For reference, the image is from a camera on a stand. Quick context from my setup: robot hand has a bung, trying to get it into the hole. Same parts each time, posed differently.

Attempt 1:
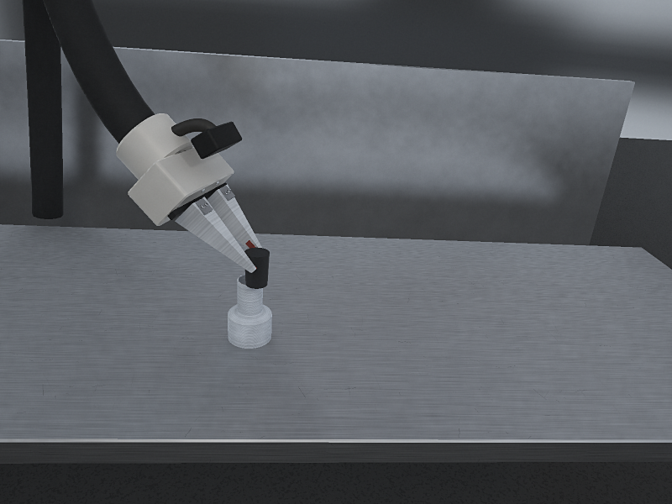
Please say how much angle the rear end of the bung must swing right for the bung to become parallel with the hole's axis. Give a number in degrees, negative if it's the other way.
0
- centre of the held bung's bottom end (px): (256, 284)
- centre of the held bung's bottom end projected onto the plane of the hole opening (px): (256, 284)

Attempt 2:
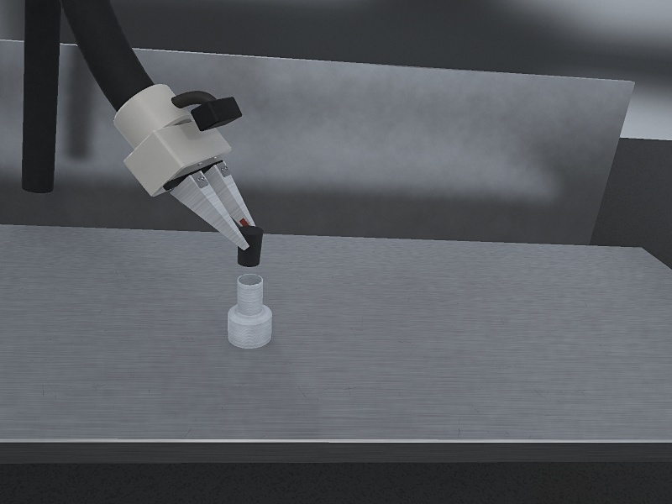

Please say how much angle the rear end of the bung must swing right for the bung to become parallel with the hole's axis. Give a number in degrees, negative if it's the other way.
-3
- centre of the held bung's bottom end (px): (248, 262)
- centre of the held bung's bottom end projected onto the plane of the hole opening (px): (248, 281)
